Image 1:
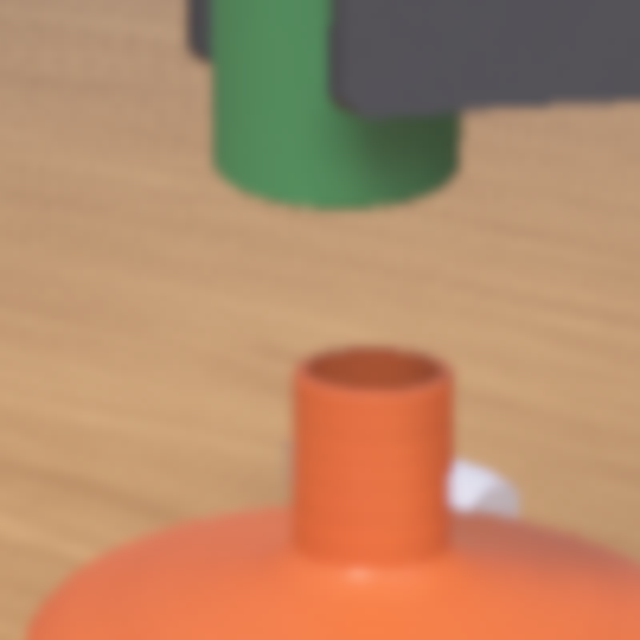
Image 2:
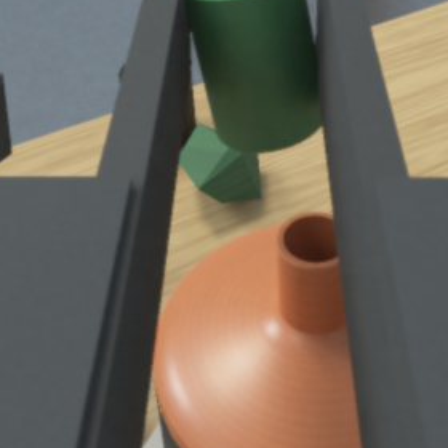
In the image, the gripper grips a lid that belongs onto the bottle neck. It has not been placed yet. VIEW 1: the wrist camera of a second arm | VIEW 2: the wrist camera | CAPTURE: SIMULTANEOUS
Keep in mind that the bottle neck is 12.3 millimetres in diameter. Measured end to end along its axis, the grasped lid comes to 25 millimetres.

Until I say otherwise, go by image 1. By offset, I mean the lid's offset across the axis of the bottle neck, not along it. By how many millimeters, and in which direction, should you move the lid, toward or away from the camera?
8.3 mm away from the camera
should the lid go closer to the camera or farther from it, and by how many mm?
farther from the camera, 8.3 mm
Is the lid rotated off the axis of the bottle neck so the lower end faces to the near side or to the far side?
far side
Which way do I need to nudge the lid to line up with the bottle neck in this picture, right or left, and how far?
Right, 3.1 mm
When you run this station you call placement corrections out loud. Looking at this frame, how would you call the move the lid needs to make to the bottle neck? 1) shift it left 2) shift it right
2
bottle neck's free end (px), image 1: (374, 369)
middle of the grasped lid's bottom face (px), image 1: (335, 163)
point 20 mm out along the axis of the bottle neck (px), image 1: (380, 110)
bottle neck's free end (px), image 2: (315, 238)
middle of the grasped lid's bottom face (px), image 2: (271, 120)
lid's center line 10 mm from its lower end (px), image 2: (259, 63)
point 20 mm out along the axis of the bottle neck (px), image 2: (314, 133)
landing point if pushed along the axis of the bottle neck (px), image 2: (274, 210)
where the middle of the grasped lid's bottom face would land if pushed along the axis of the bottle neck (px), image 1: (331, 404)
